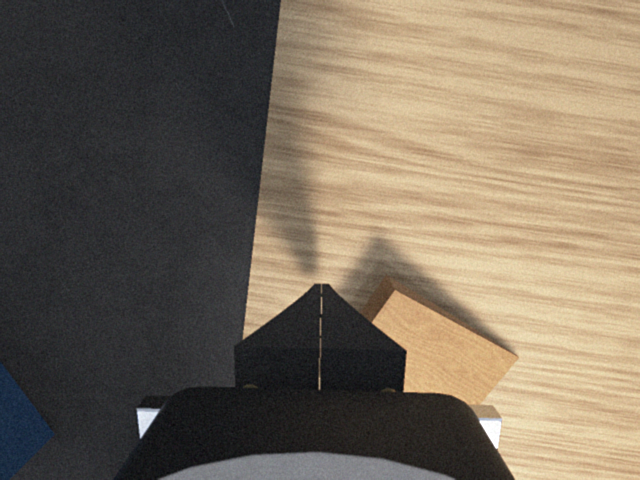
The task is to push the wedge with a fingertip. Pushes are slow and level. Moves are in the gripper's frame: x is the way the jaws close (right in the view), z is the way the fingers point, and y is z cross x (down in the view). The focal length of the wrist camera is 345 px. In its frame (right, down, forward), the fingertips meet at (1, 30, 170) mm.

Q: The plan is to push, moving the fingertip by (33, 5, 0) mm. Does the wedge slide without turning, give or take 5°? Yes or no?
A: No

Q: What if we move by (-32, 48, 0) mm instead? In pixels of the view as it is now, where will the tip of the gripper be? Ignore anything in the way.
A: (257, 384)

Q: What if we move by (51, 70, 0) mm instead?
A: (414, 425)

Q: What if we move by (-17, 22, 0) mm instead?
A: (287, 340)
